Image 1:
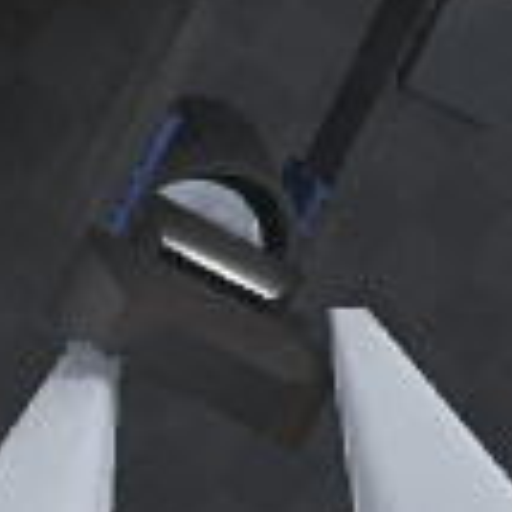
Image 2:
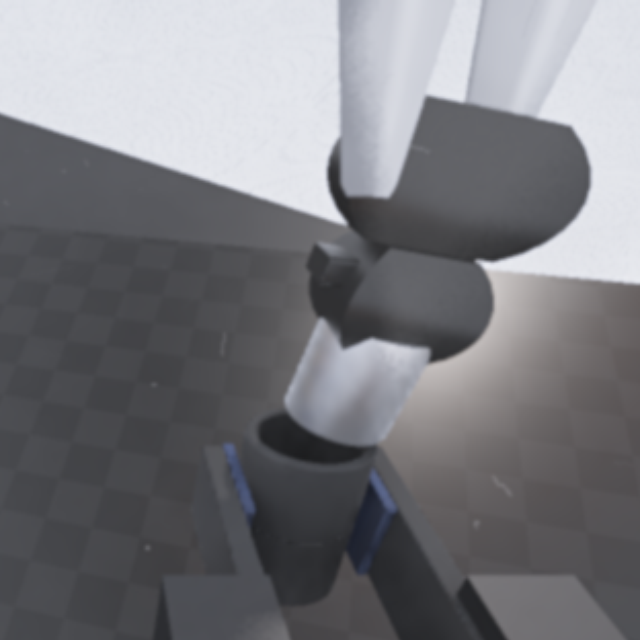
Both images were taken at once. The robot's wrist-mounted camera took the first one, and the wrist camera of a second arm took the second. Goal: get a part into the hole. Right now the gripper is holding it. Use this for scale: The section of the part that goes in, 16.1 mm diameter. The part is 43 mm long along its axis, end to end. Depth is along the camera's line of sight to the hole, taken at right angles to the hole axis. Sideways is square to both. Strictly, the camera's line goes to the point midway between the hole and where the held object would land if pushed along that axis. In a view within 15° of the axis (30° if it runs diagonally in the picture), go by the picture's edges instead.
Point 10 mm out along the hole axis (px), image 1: (232, 271)
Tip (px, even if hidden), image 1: (195, 243)
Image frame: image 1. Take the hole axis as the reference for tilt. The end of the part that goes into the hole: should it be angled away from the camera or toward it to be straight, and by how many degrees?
Toward the camera, 9°
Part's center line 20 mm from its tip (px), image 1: (194, 292)
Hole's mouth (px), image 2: (310, 435)
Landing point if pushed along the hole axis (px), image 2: (329, 432)
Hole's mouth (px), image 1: (220, 239)
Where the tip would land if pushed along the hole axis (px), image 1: (192, 235)
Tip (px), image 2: (333, 418)
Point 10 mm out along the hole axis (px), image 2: (325, 377)
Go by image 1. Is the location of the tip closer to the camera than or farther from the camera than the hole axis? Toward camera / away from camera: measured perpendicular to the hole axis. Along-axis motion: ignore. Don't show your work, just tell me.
Closer
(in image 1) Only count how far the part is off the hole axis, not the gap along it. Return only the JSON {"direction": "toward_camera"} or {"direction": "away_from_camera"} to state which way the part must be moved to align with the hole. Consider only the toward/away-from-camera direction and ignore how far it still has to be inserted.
{"direction": "away_from_camera"}
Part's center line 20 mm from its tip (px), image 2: (394, 295)
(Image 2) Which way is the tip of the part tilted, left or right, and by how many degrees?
Left, 10 degrees
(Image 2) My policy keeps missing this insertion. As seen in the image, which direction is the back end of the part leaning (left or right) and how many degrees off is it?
Right, 10 degrees
